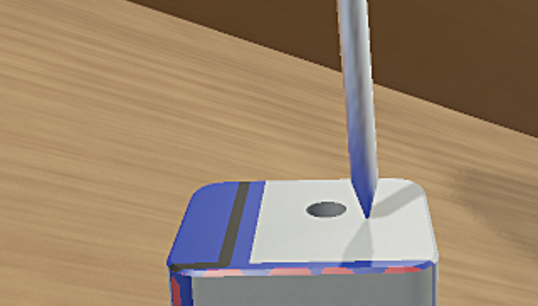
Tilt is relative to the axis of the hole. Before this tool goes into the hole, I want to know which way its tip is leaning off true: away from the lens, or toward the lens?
Away from the lens
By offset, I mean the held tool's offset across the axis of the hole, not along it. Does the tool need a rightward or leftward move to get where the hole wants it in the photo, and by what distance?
Leftward, 4.5 mm
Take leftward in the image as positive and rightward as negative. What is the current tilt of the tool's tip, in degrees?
-3°
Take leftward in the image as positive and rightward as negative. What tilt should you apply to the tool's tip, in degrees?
3°
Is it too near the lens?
Yes
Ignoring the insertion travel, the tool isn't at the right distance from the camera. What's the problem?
It's too close to the camera.
